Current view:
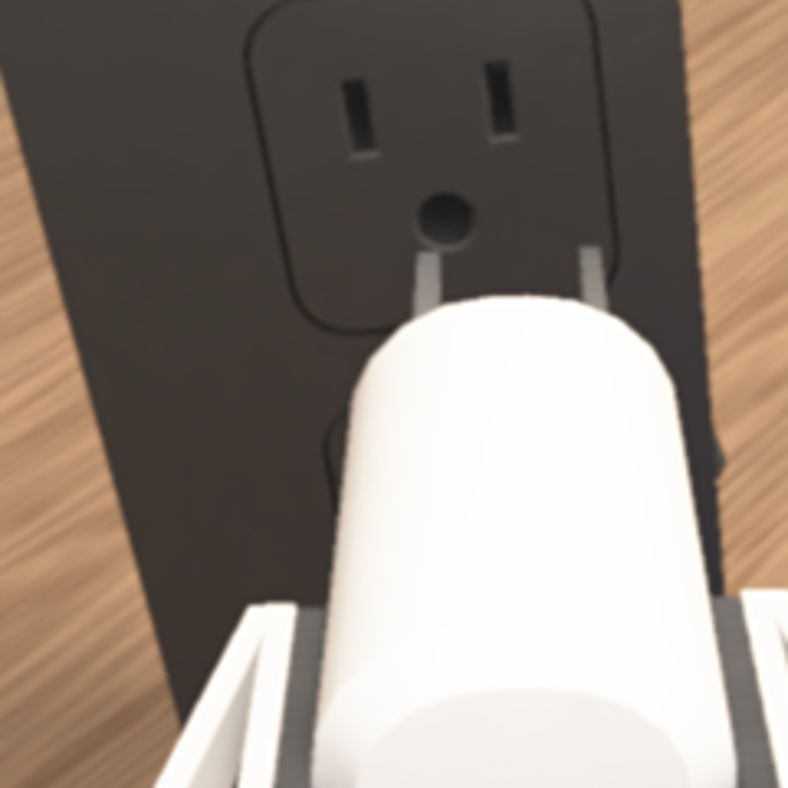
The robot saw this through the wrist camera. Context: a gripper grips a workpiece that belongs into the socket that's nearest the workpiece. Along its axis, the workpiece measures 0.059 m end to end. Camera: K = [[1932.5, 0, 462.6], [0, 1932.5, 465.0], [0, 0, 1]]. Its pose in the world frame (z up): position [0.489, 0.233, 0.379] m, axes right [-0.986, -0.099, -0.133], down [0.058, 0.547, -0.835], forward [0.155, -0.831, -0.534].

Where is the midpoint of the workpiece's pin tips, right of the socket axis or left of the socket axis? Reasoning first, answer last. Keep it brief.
Leading end at (511, 341), socket at (436, 162)
Gap along the axis ≈ 24.2 mm
Pushed straight in, it lands at (507, 213)
Its miss has a component of 70.9 px right
Scale that way ≈ 11.0 px/mm
Offset = 70.9 / 11.0 = 6.4 mm
Final answer: right
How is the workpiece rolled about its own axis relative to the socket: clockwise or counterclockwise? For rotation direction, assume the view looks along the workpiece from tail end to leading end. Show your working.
Across its leading end, its midline runs from (424, 343) to (599, 338)
Matched to the socket, that would run from (424, 350) to (598, 331)
So it's rolled about 5° clockwise
Final answer: clockwise
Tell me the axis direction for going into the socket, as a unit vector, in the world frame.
[0.09, -1.00, 0.00]
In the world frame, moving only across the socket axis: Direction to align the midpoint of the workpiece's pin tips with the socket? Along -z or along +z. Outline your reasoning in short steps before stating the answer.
Move right ≈ -6.4 mm, along [-0.99, -0.09, -0.14]
Move farther from the camera ≈ -5.0 mm, along [0.13, 0.01, -0.99]
z: -6.4 × -0.14 + -5.0 × -0.99 = 5.8 mm
Final answer: +z
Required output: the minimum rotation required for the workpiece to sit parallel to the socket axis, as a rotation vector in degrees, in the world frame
[-1, 0, 0]
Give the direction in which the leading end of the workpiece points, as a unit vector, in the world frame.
[0.09, -1.00, -0.02]
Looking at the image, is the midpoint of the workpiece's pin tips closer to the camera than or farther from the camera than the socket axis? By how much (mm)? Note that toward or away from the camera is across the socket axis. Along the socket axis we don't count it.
farther, 5.0 mm
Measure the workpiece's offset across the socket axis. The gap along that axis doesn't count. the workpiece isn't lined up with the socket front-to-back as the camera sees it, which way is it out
back, away from the camera
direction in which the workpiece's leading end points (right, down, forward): [0.01, -0.53, 0.85]
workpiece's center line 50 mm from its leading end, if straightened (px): (523, 750)
